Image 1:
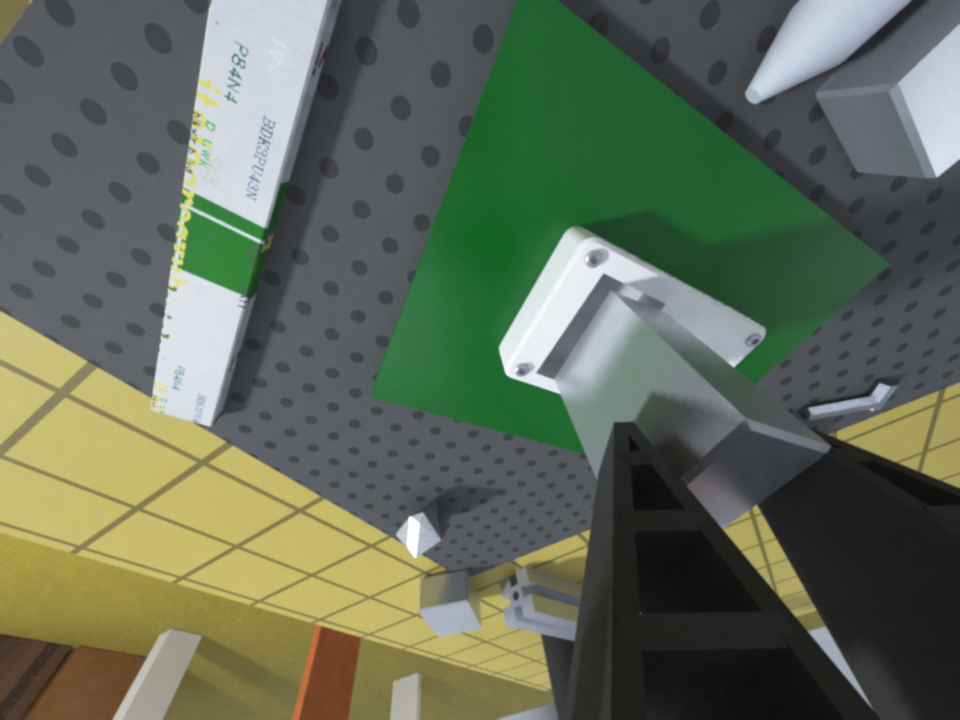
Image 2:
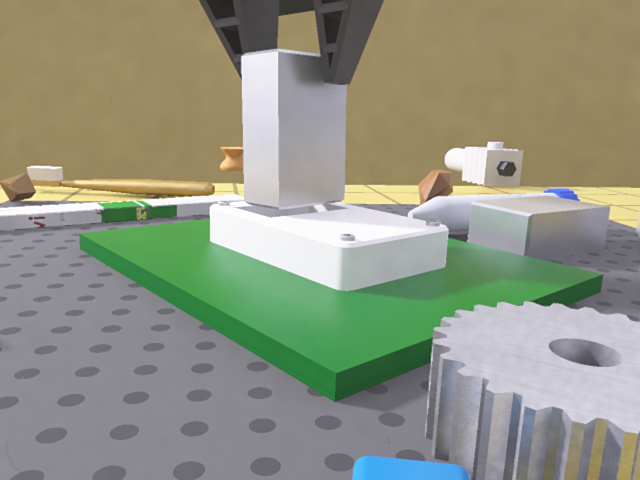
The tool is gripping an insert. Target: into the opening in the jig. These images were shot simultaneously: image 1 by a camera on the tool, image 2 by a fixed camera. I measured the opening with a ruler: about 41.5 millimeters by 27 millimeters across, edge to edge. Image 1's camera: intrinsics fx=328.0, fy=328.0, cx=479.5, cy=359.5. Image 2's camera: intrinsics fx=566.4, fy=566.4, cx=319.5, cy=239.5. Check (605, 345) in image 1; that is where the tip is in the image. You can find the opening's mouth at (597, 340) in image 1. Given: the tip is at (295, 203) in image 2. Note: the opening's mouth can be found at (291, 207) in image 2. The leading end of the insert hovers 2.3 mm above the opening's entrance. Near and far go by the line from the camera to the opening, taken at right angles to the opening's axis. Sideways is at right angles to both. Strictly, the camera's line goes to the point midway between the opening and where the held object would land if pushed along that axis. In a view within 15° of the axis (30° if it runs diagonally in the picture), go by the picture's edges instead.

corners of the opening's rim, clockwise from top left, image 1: (603, 273), (665, 304), (592, 393), (535, 373)
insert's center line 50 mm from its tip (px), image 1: (691, 461)
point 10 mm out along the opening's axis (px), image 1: (609, 356)
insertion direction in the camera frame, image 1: [-0.10, -0.56, 0.82]
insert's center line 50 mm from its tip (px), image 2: (295, 79)
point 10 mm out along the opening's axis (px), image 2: (292, 184)
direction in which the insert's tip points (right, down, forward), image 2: [-0.01, 0.98, 0.20]
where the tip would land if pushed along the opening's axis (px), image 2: (295, 208)
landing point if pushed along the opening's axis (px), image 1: (602, 342)

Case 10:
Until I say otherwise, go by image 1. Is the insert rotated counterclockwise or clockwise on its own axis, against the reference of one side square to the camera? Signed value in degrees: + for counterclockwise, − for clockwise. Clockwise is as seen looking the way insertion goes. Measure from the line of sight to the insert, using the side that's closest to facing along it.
27.8

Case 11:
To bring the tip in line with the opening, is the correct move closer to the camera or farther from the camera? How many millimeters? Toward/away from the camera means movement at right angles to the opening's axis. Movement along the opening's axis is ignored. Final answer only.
closer, 2.2 mm

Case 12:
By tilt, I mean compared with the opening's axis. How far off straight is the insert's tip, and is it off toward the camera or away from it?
2.0°, away from the camera

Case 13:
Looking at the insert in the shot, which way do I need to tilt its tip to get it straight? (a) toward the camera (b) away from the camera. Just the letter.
a

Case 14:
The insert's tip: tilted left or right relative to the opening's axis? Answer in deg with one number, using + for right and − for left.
1.0

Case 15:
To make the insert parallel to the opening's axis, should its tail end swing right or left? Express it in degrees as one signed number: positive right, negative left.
1.0

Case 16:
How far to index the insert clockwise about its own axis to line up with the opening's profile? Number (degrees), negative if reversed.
3.4

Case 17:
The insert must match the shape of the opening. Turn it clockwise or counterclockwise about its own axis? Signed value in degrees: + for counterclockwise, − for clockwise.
-3.4

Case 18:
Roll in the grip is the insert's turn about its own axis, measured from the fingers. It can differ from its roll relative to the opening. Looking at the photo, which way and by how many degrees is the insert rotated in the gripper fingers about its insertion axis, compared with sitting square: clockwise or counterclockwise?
clockwise, 22.4°

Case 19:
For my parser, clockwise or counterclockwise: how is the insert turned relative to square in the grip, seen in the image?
clockwise
